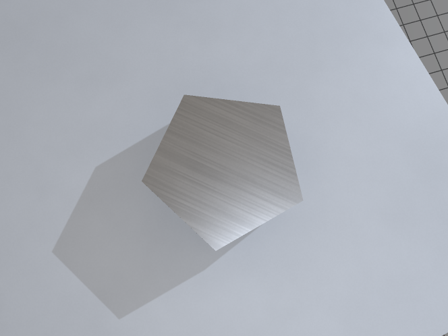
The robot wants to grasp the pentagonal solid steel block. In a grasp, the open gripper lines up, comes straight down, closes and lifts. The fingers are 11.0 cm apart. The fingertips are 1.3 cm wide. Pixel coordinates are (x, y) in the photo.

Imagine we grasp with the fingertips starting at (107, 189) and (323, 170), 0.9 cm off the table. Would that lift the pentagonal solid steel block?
Yes
